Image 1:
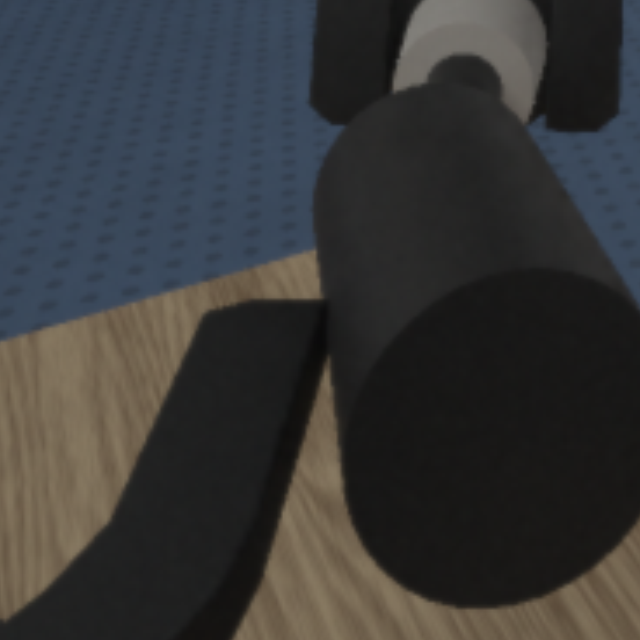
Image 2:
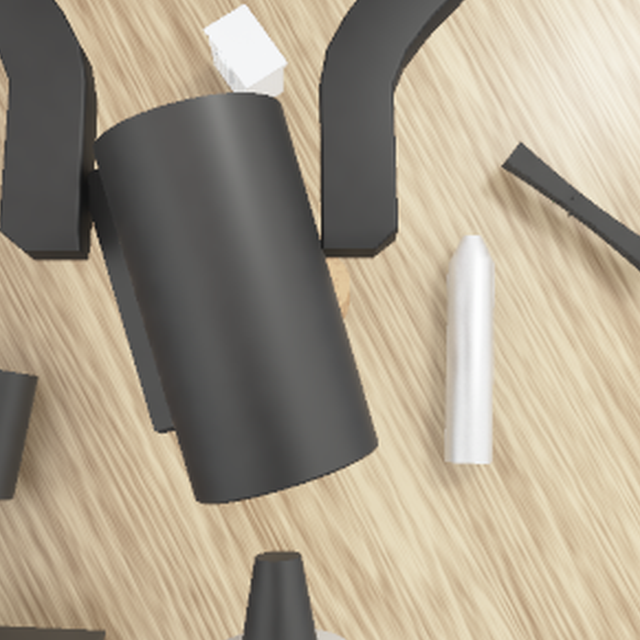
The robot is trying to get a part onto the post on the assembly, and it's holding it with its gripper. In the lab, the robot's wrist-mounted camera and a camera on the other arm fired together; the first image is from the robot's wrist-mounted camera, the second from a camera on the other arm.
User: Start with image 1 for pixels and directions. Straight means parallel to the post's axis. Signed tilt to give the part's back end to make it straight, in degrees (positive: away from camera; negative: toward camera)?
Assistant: +7°
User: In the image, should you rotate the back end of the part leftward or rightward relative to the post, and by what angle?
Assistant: Leftward, 14°
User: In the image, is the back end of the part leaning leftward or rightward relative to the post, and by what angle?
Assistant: Rightward, 14°
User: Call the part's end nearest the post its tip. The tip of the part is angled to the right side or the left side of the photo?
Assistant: It is angled to the left side.
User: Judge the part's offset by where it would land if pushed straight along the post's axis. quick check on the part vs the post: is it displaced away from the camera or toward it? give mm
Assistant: away from the camera, 3 mm
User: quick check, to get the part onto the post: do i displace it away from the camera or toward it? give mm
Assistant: toward the camera, 3 mm
